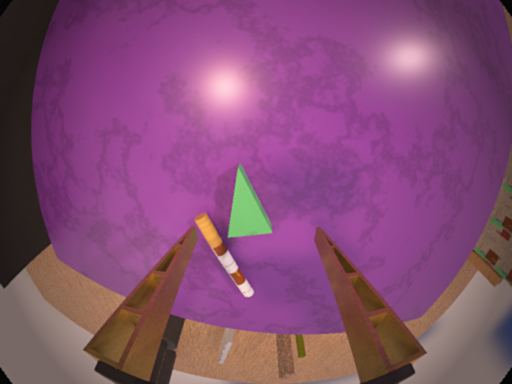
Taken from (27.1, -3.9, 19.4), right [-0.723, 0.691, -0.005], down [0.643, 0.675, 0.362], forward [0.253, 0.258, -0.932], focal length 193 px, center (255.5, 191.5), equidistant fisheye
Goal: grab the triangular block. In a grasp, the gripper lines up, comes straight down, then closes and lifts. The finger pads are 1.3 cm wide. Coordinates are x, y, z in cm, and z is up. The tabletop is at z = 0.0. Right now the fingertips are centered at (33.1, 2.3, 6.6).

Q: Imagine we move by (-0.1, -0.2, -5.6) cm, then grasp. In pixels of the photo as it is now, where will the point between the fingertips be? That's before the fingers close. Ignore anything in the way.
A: (255, 203)

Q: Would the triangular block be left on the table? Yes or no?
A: No

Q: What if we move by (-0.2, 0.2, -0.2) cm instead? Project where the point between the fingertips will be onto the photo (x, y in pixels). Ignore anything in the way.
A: (259, 233)

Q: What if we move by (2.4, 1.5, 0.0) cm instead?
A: (248, 260)

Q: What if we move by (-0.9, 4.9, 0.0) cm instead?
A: (301, 261)

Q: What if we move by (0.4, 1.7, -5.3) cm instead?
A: (264, 218)

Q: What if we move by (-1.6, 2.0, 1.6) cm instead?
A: (289, 250)

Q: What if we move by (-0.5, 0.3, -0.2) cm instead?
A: (263, 232)

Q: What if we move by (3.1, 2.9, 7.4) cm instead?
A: (251, 346)

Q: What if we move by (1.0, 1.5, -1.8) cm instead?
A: (259, 239)
